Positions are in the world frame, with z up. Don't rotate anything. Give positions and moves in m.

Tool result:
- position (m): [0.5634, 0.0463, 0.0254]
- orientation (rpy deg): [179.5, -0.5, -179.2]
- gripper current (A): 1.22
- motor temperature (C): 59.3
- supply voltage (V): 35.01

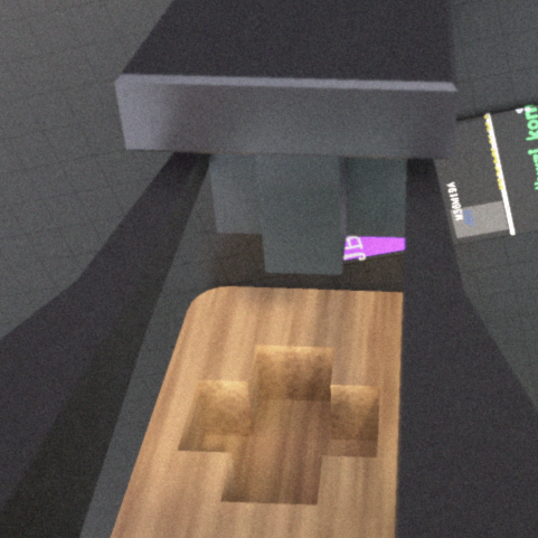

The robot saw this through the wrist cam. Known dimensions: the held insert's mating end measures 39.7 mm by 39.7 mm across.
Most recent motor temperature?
59.3 C
